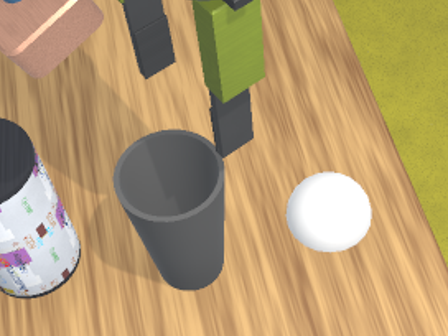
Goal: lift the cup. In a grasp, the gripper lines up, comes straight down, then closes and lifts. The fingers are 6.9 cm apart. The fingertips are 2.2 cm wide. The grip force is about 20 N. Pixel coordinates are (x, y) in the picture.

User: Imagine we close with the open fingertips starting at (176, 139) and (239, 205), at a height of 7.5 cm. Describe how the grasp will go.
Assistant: A finger hits the cup on the way in.
